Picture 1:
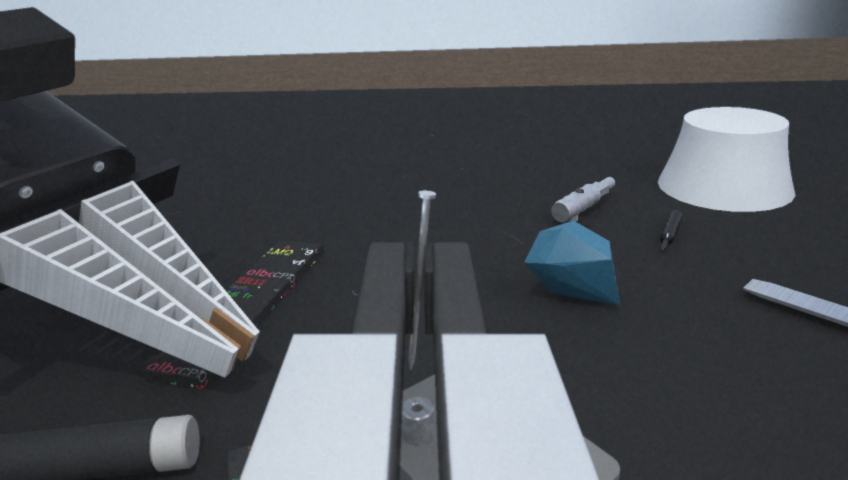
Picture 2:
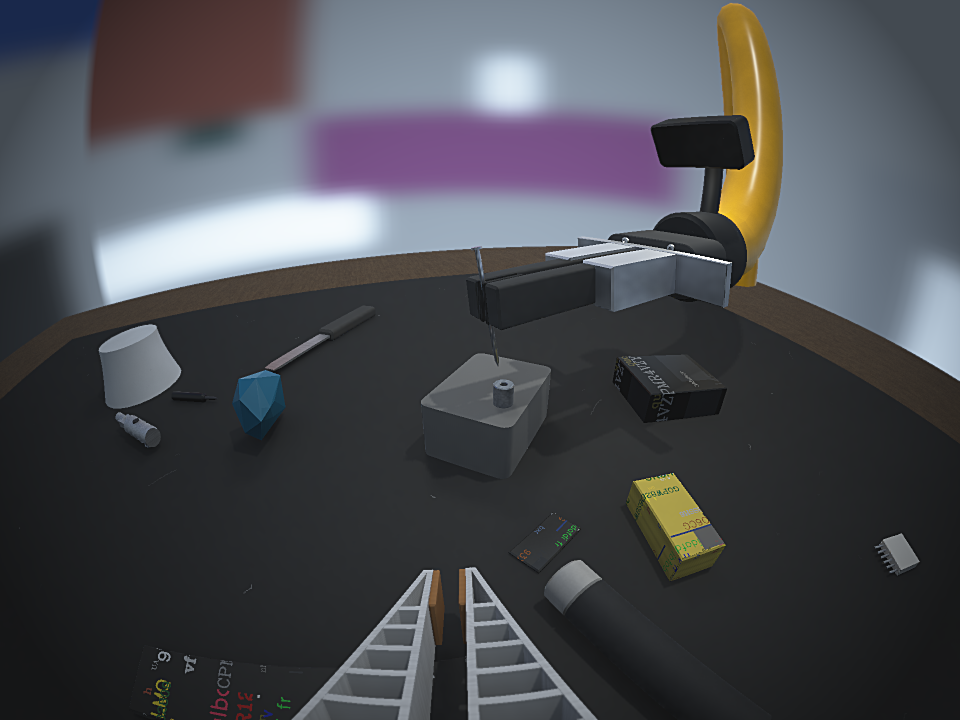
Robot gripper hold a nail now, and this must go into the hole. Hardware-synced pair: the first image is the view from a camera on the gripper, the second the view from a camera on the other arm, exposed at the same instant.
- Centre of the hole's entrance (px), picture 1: (417, 407)
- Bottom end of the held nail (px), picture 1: (410, 369)
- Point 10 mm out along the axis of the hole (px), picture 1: (415, 380)
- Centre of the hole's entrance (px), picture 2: (503, 384)
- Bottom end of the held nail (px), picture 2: (498, 366)
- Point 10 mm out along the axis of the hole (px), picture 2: (504, 365)
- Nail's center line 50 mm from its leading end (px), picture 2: (478, 256)
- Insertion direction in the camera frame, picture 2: [0.00, 0.90, 0.44]
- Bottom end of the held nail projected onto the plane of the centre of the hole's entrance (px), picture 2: (497, 387)
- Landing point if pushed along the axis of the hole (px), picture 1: (412, 397)
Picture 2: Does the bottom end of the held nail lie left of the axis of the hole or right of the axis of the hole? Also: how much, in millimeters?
Left, 2.9 mm
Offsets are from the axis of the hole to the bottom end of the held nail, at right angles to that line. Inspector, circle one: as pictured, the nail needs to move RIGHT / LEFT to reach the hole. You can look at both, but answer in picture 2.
Right
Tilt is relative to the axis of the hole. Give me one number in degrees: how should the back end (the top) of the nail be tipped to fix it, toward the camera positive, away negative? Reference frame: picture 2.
+3.2°
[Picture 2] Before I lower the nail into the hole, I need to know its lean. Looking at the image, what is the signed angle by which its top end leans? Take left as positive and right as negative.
10.7°
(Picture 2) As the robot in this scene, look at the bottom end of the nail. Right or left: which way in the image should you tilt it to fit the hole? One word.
left
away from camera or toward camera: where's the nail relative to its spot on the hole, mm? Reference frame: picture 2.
toward camera, 3.4 mm
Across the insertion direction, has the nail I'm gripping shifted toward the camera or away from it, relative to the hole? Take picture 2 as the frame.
It has shifted toward the camera.
